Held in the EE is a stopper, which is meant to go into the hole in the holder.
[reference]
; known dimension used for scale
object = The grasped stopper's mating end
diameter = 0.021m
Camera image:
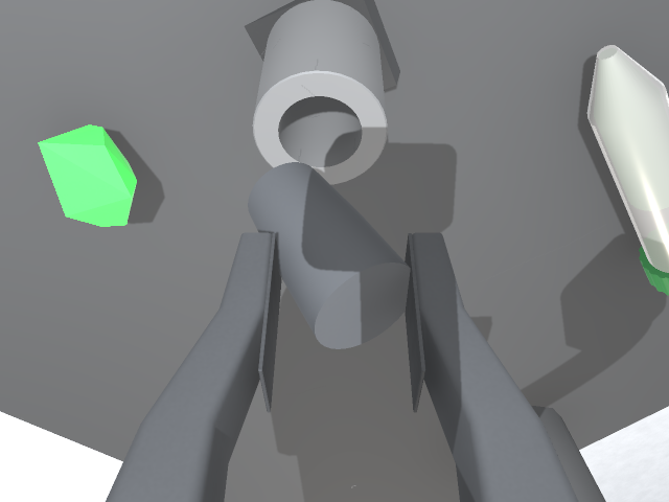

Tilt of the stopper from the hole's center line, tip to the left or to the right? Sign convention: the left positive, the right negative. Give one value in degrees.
28.3

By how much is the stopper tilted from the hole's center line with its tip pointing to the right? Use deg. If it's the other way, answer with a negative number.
-28.3

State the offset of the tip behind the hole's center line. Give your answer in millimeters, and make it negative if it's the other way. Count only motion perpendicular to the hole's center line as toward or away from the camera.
1

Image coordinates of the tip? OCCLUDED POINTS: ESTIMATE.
(285, 196)

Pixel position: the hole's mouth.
(320, 133)

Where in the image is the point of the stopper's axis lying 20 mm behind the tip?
(325, 251)

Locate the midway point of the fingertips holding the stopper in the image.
(342, 257)

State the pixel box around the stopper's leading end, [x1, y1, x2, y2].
[248, 162, 320, 228]

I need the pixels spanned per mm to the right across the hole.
3.9

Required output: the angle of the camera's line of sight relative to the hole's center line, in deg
34.2

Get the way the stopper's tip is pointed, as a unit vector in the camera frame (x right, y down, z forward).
[-0.48, -0.63, 0.61]

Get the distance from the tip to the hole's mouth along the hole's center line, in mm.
24

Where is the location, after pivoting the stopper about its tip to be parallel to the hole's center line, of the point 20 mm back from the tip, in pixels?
(278, 260)

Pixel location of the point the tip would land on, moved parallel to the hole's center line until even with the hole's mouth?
(291, 134)

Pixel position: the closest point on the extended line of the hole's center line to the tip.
(317, 195)
